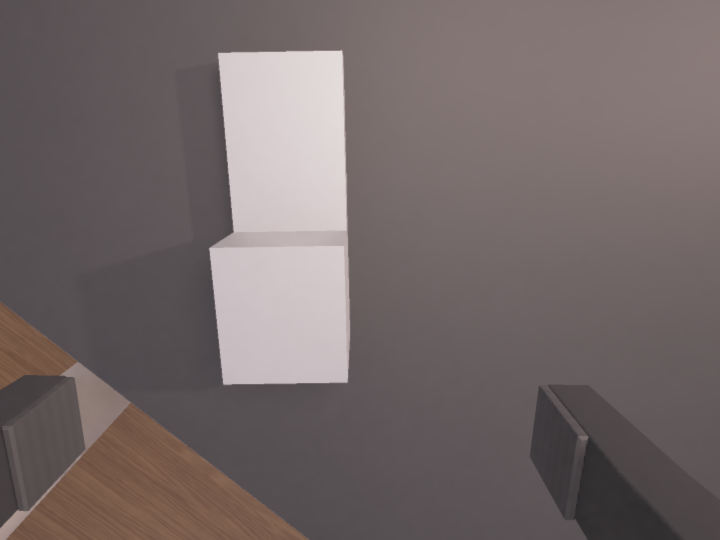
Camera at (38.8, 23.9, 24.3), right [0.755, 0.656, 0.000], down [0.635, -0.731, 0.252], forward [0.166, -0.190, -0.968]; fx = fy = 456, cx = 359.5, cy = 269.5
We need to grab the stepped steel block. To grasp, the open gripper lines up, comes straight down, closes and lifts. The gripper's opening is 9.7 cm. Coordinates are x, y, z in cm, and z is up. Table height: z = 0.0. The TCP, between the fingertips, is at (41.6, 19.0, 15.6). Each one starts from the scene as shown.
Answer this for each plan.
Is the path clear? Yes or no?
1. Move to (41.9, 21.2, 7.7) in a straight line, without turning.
Yes
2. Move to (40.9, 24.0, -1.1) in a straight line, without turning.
No
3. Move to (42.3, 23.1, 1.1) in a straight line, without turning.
No
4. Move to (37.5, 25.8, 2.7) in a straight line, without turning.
Yes
